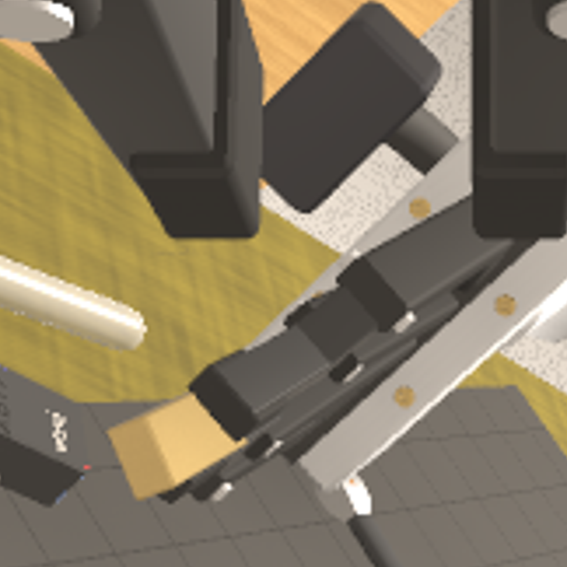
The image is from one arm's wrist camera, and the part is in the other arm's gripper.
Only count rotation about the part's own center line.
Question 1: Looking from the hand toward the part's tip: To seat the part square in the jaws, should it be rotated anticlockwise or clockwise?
Clockwise
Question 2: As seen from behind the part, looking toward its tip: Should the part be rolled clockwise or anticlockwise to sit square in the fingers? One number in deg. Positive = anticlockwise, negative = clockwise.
-20
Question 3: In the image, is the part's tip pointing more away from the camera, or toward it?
Toward
